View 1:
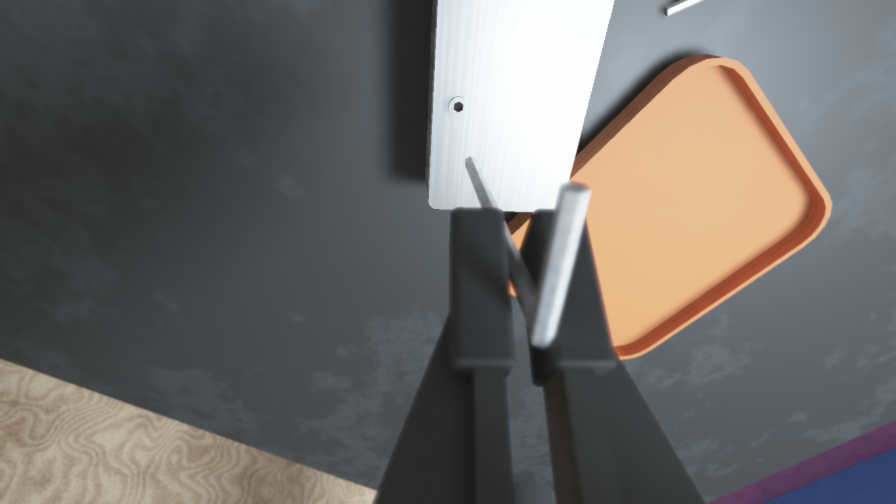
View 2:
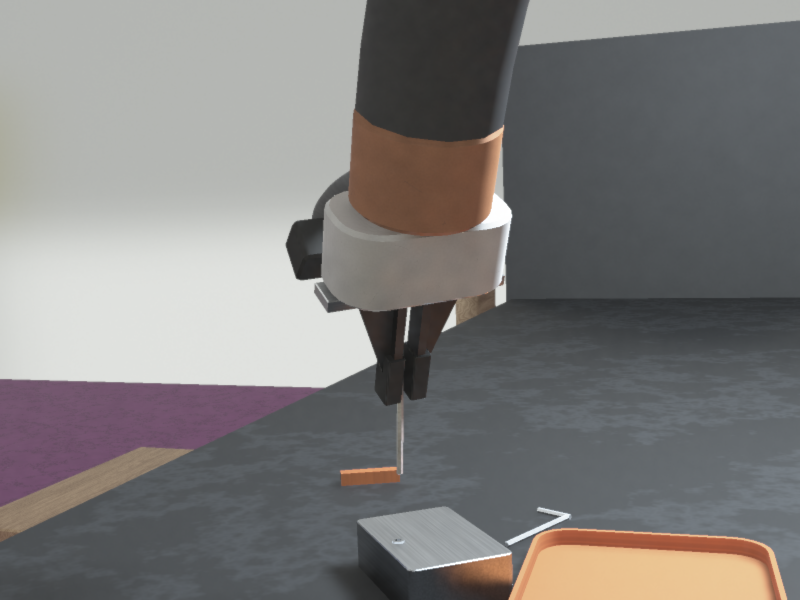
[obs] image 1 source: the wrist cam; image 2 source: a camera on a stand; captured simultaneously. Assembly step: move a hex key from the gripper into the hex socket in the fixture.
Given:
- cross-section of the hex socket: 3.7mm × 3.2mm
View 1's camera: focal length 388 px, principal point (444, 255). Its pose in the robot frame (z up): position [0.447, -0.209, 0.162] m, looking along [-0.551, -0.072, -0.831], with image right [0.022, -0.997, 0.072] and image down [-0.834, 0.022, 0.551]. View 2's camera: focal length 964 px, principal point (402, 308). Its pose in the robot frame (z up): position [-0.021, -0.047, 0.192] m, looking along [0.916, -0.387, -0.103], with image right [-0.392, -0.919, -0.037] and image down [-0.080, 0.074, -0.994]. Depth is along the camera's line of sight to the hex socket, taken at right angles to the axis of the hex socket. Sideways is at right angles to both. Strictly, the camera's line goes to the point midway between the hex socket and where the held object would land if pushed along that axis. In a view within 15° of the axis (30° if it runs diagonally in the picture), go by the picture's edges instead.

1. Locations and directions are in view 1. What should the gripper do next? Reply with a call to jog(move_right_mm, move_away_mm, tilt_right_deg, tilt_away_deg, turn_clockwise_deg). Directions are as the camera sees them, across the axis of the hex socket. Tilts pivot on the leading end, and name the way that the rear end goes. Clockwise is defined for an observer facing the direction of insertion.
jog(2.7, -5.4, -1, -2, 3)
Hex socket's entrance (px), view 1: (458, 107)
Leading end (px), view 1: (470, 161)
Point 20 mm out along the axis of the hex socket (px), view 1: (465, 122)
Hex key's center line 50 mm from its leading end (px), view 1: (519, 277)
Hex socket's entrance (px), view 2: (398, 539)
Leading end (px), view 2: (399, 473)
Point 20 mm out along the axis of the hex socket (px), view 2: (396, 501)
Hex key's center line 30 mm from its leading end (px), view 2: (400, 414)
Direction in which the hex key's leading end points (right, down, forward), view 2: [-0.01, 0.99, 0.12]
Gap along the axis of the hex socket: 35.7 mm
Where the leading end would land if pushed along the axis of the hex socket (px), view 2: (402, 543)
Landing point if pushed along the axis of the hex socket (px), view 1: (456, 125)
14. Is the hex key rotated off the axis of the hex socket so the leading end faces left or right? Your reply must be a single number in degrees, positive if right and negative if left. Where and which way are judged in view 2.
-2.6
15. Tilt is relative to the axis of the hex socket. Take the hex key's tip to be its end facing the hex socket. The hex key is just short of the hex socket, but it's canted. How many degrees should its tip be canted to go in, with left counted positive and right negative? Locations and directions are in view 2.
-2.6°
